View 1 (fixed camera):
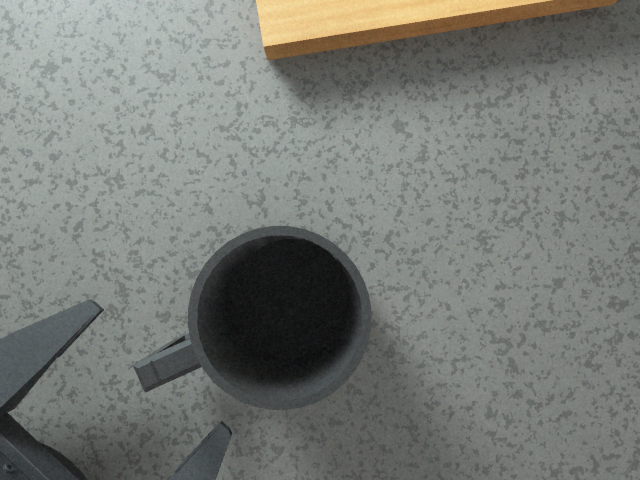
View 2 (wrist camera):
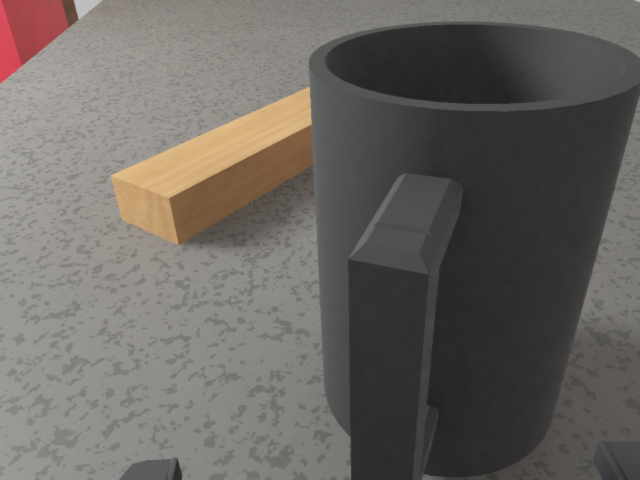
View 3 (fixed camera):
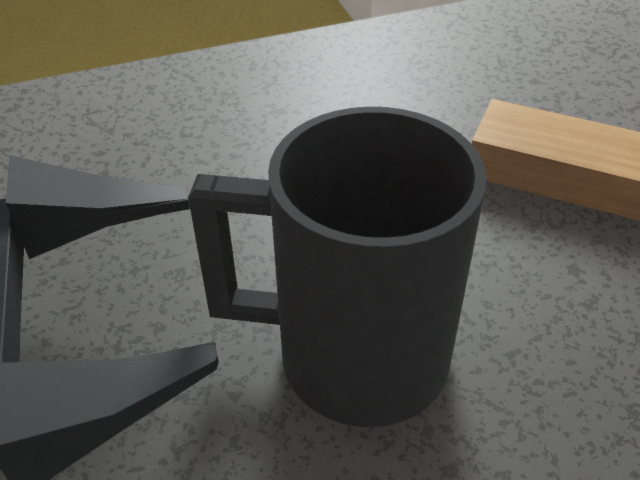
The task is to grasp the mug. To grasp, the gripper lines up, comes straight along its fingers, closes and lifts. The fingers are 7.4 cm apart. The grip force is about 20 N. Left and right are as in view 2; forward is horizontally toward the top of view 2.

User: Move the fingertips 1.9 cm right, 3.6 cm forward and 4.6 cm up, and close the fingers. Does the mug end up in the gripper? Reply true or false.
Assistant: false

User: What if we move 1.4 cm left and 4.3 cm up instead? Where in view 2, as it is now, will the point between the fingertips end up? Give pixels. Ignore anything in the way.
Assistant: (293, 264)
